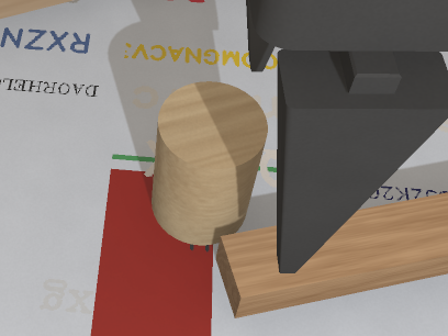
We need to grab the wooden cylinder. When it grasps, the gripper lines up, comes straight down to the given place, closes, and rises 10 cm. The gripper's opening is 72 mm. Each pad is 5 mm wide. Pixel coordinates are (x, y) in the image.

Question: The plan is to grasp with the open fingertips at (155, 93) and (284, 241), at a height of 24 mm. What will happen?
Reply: It's held firmly, and lifts cleanly.
